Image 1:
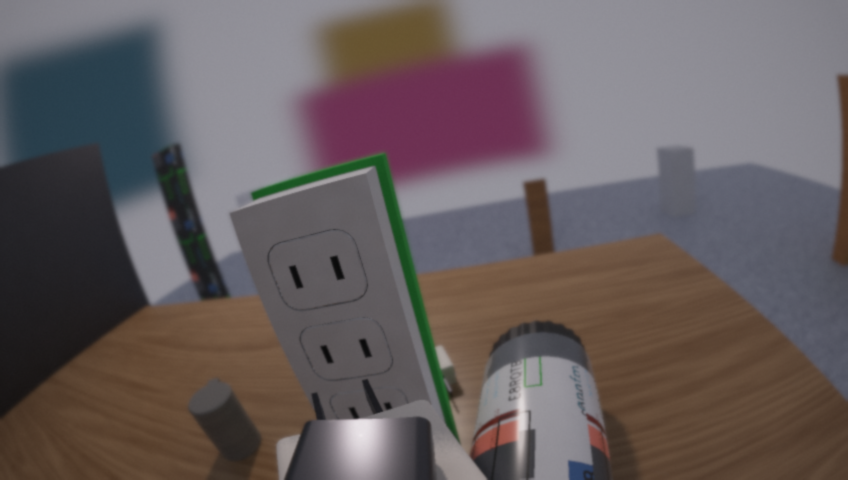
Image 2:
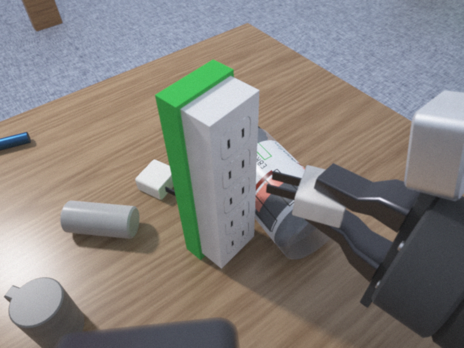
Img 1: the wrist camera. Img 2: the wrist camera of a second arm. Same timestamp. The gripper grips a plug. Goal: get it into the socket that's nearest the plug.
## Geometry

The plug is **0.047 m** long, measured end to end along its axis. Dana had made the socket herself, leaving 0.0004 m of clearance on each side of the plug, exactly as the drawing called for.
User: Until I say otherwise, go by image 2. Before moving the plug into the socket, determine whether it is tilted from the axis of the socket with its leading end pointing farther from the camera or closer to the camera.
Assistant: closer
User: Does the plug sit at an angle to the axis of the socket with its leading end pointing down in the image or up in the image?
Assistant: down
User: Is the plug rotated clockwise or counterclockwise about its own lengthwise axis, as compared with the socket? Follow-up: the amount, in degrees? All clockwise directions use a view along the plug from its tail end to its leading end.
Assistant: 7° clockwise
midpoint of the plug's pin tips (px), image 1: [342, 395]
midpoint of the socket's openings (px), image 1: [345, 351]
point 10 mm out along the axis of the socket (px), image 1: [340, 371]
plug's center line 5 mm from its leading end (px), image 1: [346, 407]
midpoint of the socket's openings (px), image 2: [236, 169]
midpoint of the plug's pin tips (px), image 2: [269, 181]
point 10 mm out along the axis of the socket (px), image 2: [248, 177]
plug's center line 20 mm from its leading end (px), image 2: [301, 189]
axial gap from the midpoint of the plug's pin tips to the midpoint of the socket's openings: 23.6 mm
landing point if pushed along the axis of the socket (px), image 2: [240, 163]
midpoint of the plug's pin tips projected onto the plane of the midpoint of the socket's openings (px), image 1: [355, 343]
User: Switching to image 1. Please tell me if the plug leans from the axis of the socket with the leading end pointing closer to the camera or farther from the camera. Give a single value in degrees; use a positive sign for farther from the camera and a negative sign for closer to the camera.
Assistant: +11
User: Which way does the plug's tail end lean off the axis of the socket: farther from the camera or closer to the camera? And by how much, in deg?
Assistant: 11° closer
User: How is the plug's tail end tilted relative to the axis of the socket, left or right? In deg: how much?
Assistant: 18° right
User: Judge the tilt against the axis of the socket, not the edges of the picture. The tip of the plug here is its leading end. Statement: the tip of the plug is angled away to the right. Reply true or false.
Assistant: false
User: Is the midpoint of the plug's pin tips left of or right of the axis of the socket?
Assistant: right
